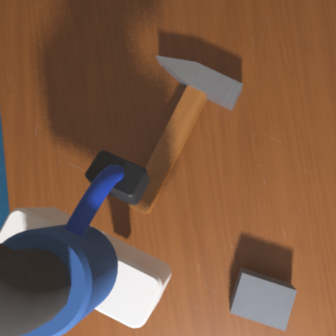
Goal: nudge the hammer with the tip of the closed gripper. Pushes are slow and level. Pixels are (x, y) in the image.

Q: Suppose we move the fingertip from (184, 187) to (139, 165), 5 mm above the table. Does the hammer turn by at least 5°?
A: Yes.
